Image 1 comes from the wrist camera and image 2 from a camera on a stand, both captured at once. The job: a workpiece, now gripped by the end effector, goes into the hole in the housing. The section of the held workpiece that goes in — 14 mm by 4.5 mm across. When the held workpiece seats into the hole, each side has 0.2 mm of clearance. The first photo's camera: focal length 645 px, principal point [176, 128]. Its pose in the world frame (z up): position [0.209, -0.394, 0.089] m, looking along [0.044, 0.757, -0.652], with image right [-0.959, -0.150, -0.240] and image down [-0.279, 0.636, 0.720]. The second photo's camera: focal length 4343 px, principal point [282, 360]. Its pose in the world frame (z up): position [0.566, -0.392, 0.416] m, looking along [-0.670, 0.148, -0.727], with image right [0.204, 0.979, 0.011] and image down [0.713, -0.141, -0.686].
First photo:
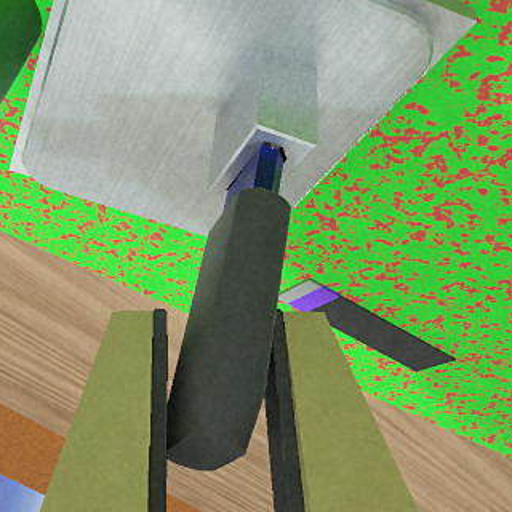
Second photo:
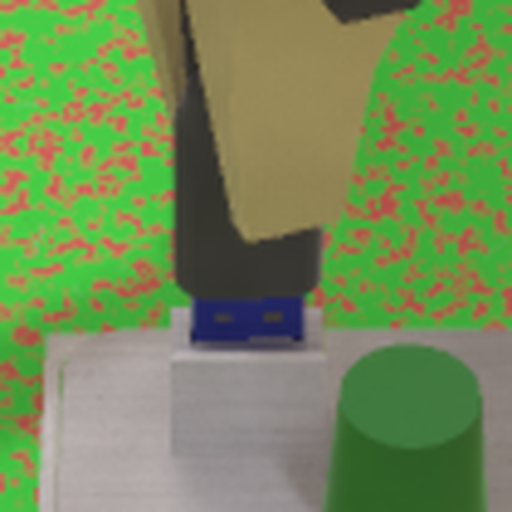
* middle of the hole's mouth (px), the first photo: [258, 171]
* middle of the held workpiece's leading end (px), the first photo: [257, 173]
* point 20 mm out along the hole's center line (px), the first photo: [250, 290]
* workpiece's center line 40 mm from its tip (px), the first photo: [204, 441]
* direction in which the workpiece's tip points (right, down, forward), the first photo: [0.23, -0.73, 0.65]
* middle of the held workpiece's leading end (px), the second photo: [247, 328]
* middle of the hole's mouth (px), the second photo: [247, 329]
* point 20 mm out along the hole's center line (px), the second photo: [248, 203]
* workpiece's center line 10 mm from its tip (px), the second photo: [248, 271]
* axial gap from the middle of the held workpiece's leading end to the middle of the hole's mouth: 0.4 mm
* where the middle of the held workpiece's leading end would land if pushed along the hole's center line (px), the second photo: [247, 330]
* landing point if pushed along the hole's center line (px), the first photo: [257, 171]

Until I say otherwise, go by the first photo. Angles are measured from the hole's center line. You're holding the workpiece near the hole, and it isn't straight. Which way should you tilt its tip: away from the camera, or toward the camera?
toward

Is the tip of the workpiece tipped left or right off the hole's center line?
right

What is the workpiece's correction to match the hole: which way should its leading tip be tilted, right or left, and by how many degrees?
Left, 6 degrees

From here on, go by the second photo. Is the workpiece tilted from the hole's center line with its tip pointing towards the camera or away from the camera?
away

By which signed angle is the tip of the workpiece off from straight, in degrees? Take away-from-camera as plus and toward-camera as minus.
+6°
